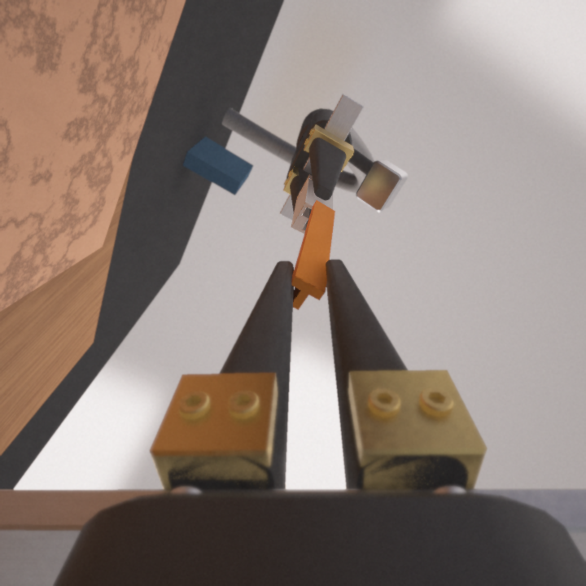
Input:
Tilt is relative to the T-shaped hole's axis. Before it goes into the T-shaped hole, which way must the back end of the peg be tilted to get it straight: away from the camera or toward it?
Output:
The back end must be tilted 4° away from the camera.

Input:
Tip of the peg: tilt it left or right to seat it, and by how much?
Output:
Left by 3°

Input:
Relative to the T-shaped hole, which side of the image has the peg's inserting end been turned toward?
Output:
Right

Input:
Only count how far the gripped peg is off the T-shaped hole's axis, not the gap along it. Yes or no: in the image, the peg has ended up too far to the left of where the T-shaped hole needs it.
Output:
No

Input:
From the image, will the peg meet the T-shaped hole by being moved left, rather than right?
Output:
Yes

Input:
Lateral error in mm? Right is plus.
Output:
4.4 mm

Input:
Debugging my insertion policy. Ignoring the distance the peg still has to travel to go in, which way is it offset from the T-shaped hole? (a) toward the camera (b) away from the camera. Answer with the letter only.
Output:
a

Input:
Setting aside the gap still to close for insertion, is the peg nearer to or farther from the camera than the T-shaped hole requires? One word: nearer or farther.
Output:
nearer
